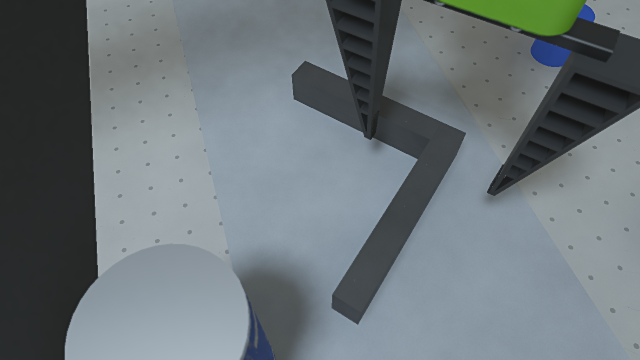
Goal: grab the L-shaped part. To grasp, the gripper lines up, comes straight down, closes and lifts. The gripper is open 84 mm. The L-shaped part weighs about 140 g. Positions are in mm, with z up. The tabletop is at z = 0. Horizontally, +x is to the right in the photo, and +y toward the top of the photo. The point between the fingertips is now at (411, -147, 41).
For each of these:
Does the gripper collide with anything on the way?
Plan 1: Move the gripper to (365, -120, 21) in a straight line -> Yes.
